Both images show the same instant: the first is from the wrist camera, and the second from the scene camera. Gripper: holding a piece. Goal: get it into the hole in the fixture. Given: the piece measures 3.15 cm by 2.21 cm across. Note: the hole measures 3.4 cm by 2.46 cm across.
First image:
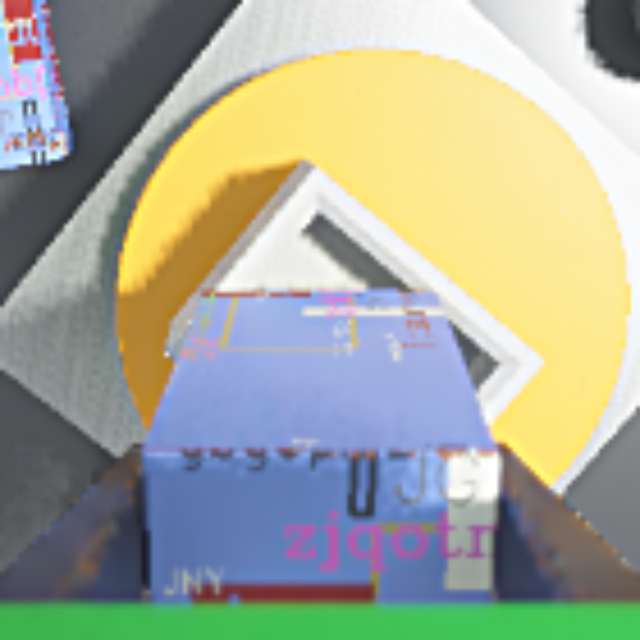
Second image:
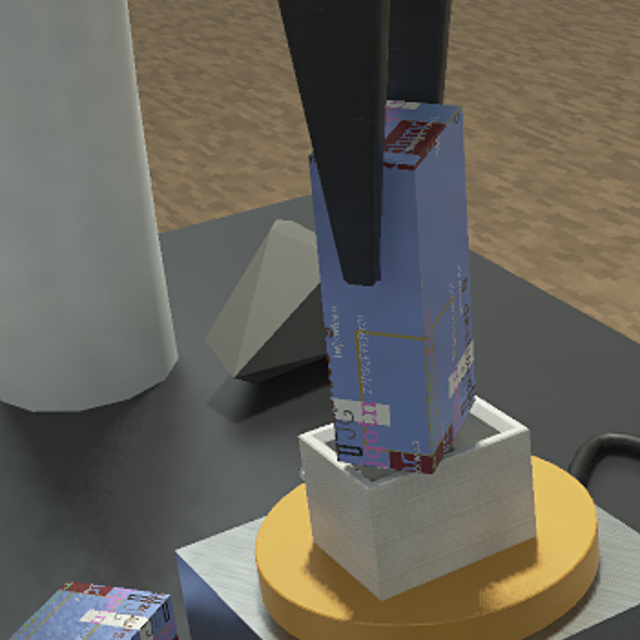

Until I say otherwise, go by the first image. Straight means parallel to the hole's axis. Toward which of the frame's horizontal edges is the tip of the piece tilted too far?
Toward the top edge

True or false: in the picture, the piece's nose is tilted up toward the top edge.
True

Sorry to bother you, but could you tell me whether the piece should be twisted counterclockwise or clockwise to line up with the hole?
Clockwise

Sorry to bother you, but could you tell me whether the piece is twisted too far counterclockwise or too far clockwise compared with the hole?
Counterclockwise

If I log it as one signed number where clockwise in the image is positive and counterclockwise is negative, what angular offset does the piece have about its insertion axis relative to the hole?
-40°

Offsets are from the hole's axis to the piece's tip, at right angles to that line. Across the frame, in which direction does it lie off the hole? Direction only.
left

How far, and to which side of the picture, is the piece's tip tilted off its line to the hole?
3° to the right

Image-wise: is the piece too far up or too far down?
Too far down

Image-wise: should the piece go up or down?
Up
